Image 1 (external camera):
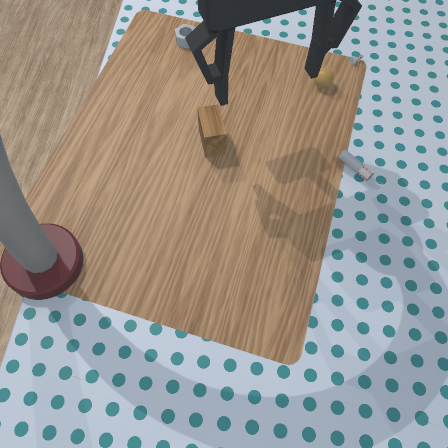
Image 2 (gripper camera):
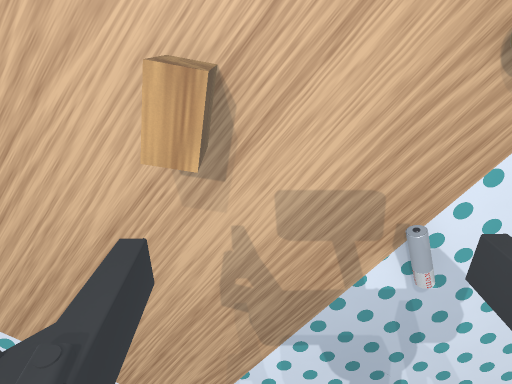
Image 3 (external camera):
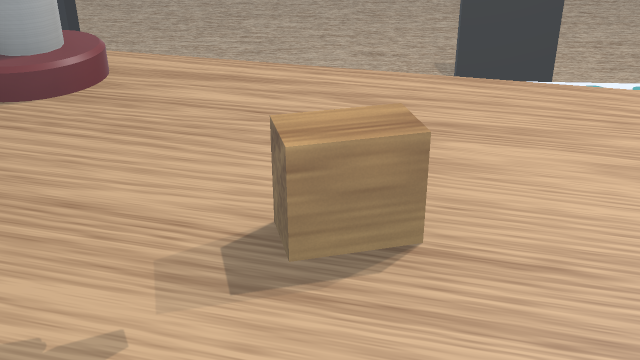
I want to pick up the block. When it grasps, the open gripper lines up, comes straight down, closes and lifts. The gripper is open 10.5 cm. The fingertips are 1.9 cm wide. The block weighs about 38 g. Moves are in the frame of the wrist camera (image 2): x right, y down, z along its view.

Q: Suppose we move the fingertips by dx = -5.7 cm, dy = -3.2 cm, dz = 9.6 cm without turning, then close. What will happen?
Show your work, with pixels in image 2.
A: Open fingertips: (110, 177) and (278, 175)
Their height above the table: 1.2 cm
Way in: clear.
Between the pads: nothing. They close 0.6 cm to the side of it.
Answer: The fingers miss it, and close on air.

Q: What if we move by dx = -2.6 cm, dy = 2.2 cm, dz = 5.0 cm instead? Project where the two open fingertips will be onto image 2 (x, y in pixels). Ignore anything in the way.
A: (131, 284) and (348, 281)
